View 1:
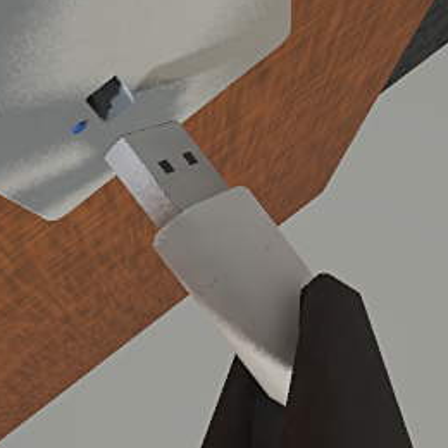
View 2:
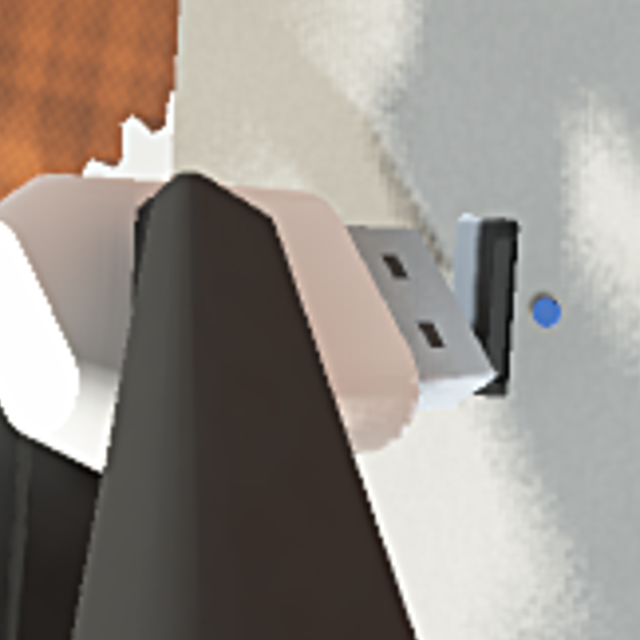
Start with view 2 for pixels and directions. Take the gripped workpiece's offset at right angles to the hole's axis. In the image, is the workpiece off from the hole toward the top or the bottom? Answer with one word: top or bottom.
bottom
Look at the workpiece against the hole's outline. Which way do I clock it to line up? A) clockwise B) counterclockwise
A
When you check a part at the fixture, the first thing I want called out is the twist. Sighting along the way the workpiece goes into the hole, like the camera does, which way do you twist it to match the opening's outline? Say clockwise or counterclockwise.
clockwise
